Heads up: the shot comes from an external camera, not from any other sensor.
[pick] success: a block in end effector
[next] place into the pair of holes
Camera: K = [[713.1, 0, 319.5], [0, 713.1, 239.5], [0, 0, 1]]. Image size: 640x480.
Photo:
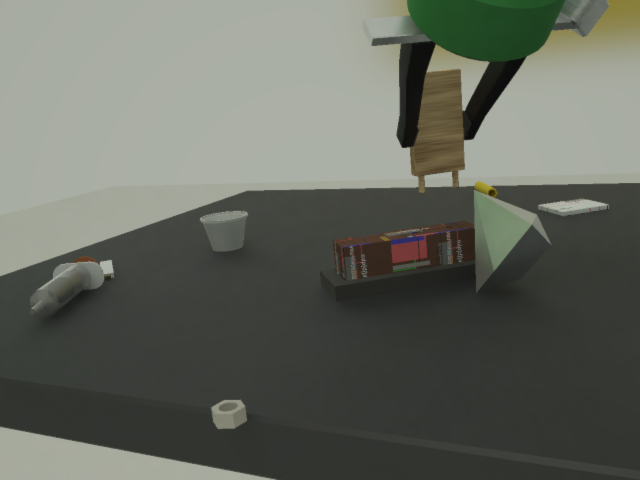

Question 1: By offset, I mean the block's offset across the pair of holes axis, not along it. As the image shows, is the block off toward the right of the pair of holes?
Yes

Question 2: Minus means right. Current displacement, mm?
-6 mm
